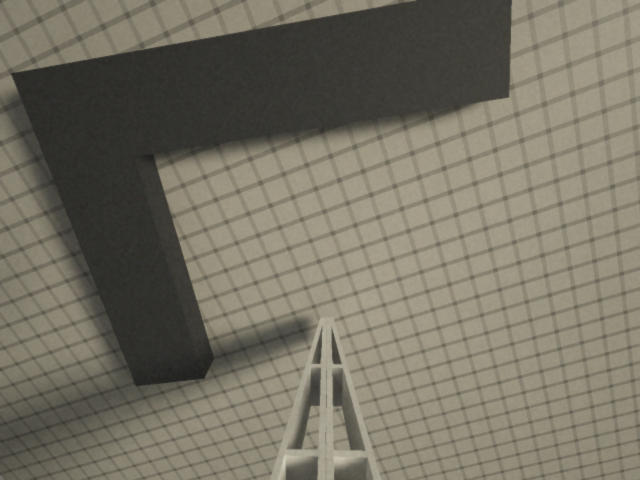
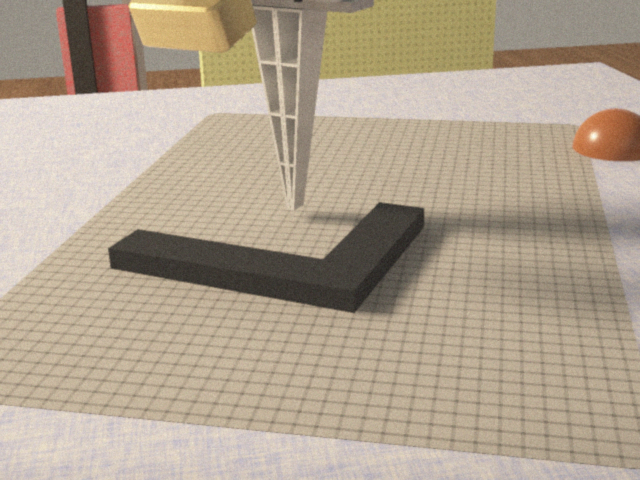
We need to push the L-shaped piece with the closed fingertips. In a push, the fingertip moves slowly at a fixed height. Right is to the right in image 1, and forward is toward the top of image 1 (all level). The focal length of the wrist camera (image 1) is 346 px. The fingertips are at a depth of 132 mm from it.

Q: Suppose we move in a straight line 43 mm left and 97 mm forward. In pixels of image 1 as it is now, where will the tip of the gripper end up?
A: (183, 44)

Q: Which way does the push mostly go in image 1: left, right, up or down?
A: up

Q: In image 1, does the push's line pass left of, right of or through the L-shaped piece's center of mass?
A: Right of it

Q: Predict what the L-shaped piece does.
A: It slides, and turns counterclockwise by about 15° (seen from above).
